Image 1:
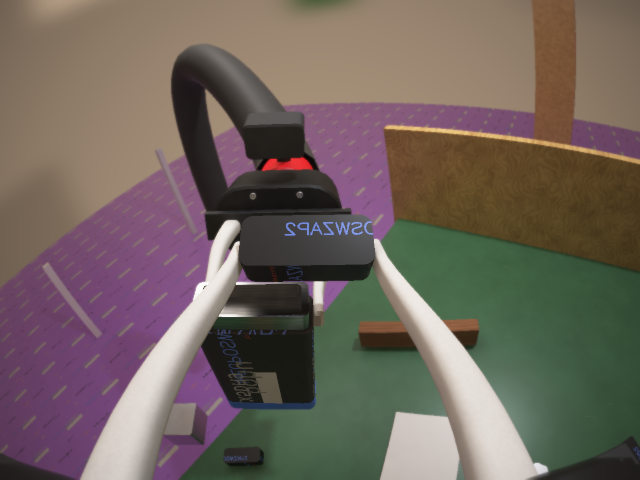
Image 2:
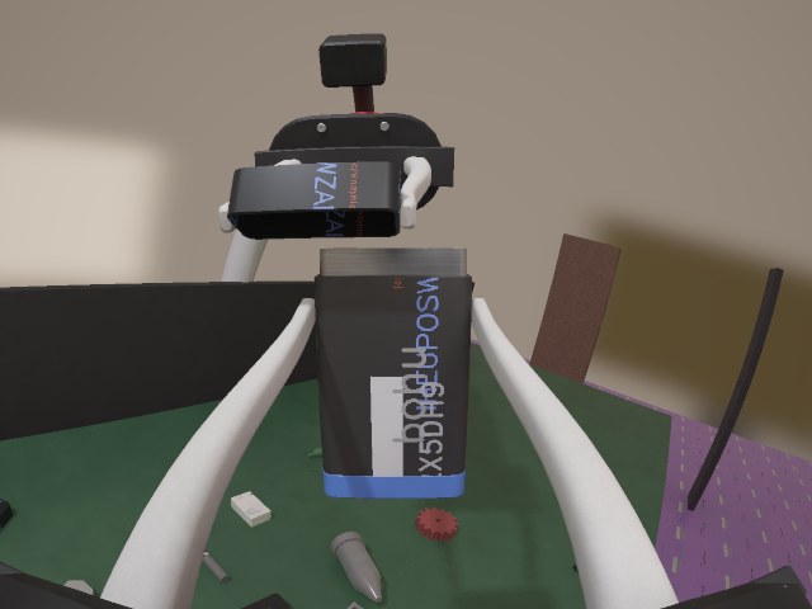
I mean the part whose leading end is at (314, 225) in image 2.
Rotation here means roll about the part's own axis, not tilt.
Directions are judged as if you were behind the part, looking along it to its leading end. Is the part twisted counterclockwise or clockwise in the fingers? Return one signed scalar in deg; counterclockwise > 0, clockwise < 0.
0
